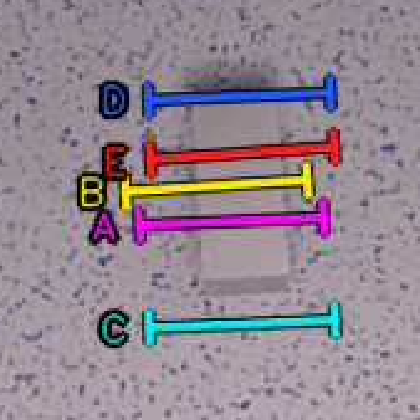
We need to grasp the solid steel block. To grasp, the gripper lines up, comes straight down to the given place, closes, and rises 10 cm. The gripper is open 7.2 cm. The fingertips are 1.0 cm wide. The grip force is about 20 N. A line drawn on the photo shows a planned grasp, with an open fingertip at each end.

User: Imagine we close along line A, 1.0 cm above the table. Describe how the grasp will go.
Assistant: It's held firmly, and lifts cleanly.
